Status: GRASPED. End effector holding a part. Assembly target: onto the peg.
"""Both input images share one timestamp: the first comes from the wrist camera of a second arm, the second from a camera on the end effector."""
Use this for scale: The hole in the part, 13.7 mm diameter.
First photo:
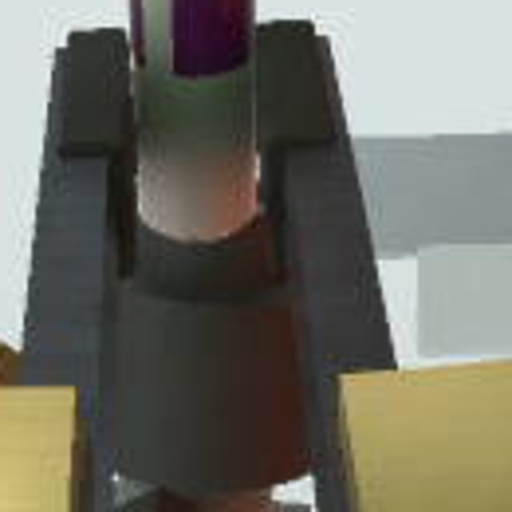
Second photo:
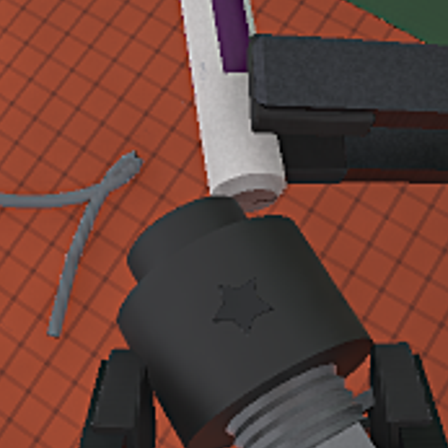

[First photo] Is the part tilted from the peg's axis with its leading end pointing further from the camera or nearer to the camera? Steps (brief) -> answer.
Leading end at (219, 191)
30 mm back along its center line: (201, 413)
If it were straight, that would be at (222, 374)
The difference has a component of 49.3 px nearer to the camera
At about 4.93 px/mm, that's 49.3 / 4.93 = 10.0 mm
Its tail end leans asin(10.0 / 30) = 19° that way, so its leading end points further from the camera
Final answer: further
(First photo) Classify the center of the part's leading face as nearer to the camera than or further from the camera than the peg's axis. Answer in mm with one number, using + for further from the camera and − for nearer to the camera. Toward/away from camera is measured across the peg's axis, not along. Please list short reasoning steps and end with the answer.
The first photo: leading end at (219, 191), peg at (197, 220)
The second photo: leading end at (183, 234), peg at (250, 201)
Let g be the gap along the axis, d the offset away from the first photo's camera, and s the offset to the right in the first photo
s ≈ 2.6 mm
In the first photo it looks -3.6 mm out along the axis: 0.83 g - 0.56 d + 0.01 s = -3.6
In the second photo it looks -12.3 mm across the axis (right is positive): -0.98 d - 0.2 s = -12.3
Solving: g = 3.7 mm, d = 12.0 mm
Final answer: +12.0
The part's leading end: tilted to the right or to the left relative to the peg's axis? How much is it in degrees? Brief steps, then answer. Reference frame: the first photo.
Leading end at (219, 191)
30 mm back along its center line: (201, 413)
If it were straight, that would be at (222, 374)
The difference has a component of 21.5 px to the left
At about 7.68 px/mm, that's 21.5 / 7.68 = 2.8 mm
Its tail end leans asin(2.8 / 30) = 5° that way, so its leading end points to the right
Final answer: 5° right
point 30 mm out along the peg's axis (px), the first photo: (202, 413)
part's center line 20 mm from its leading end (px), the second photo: (241, 332)
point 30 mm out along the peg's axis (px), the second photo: (282, 370)
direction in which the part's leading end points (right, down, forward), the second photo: [-0.51, -0.76, 0.40]
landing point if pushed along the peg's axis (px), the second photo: (180, 214)
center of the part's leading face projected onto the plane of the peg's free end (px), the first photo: (218, 165)
